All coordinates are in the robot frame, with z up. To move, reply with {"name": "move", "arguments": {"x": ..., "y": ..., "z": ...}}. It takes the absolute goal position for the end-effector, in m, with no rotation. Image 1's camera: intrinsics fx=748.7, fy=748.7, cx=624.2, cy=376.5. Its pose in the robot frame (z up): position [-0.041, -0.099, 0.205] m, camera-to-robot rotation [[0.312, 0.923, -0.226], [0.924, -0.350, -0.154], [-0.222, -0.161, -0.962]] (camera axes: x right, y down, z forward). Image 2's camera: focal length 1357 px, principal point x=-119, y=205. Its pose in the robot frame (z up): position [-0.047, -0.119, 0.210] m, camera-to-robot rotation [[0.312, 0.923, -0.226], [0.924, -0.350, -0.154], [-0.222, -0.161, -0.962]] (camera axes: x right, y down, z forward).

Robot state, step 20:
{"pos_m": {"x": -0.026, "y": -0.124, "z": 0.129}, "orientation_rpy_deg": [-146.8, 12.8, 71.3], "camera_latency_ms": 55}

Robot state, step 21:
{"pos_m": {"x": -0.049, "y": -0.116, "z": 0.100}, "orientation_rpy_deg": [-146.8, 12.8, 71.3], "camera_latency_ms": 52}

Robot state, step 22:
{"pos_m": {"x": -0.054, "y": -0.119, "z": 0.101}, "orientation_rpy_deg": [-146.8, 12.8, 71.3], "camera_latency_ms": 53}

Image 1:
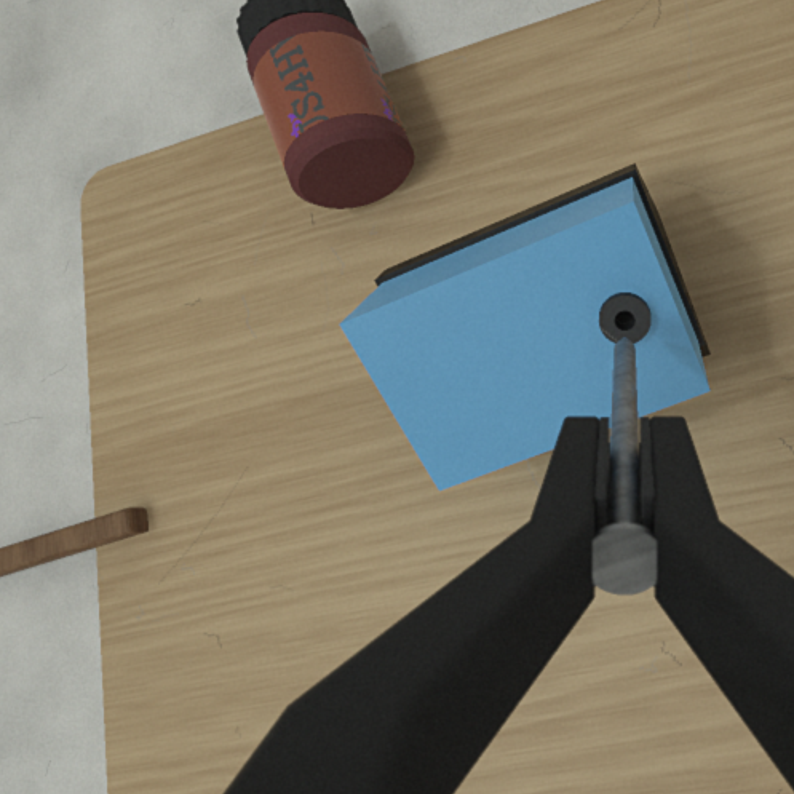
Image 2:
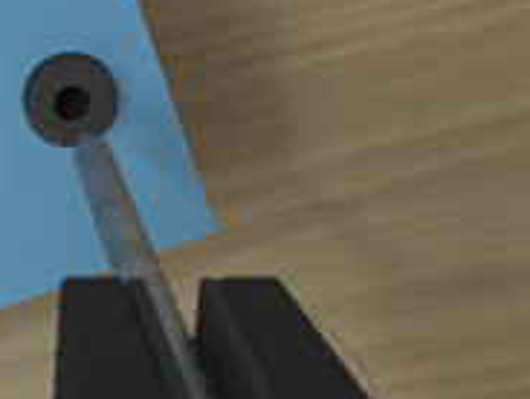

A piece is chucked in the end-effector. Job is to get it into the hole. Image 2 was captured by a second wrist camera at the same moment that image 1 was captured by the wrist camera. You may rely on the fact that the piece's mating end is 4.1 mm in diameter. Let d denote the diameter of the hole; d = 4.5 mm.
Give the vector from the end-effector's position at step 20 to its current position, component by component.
{"x": -0.028, "y": 0.005, "z": -0.028}
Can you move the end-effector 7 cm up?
{"name": "move", "arguments": {"x": -0.054, "y": -0.119, "z": 0.171}}
